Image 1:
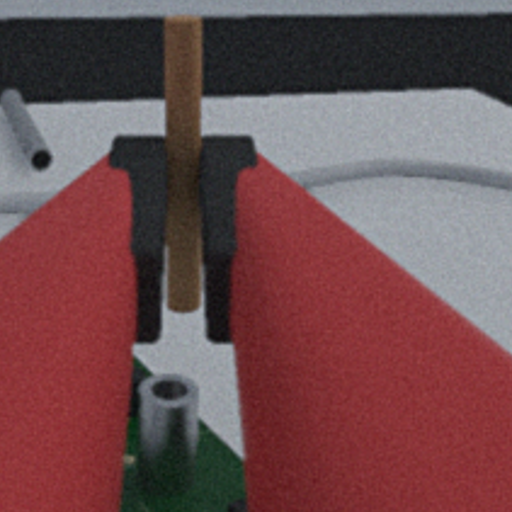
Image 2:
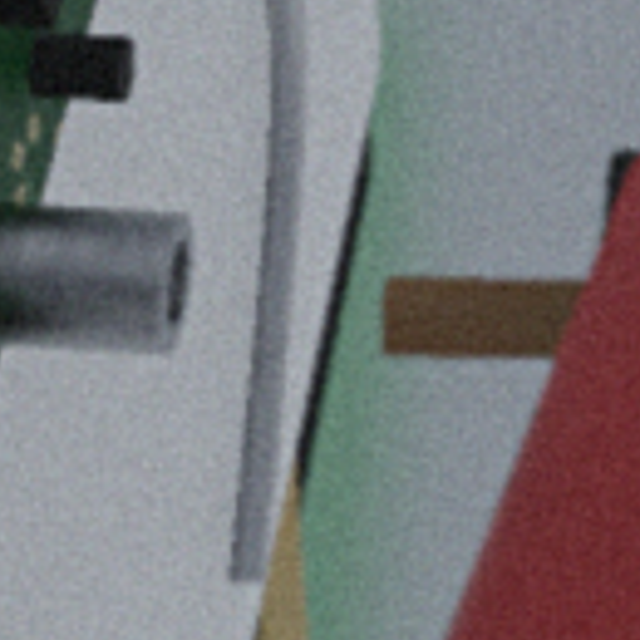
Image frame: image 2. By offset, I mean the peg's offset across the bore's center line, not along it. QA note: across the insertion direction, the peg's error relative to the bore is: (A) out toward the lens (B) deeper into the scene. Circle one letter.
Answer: B

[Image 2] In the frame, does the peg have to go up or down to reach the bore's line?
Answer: It has to go up in the frame.

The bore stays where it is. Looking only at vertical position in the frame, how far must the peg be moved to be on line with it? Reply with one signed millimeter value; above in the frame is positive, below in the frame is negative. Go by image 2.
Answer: +1 mm

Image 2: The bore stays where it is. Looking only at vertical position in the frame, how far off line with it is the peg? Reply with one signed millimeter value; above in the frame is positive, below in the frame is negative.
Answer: -1 mm
